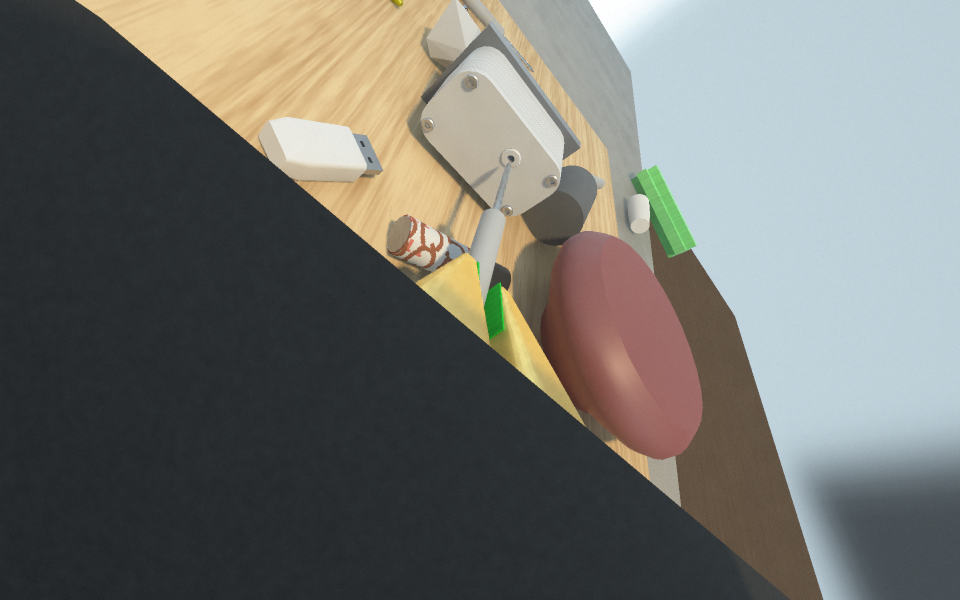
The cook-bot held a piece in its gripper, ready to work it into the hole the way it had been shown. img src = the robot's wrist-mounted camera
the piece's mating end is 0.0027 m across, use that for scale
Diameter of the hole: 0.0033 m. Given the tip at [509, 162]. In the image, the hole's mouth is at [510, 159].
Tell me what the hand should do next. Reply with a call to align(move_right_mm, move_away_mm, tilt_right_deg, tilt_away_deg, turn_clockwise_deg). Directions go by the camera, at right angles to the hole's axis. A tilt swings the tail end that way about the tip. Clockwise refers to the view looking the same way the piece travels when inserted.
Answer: align(-0.1, 0.1, 0, 0, 0)
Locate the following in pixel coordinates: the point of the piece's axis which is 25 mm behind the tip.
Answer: [500, 193]
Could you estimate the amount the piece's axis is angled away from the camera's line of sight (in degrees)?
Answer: 27.5
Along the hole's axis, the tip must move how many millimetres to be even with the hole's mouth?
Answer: 3.1 mm
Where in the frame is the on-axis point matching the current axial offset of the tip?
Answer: [509, 162]
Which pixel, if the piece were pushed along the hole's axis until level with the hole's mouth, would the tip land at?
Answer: [510, 158]
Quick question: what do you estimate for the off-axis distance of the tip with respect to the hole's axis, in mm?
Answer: 0.1
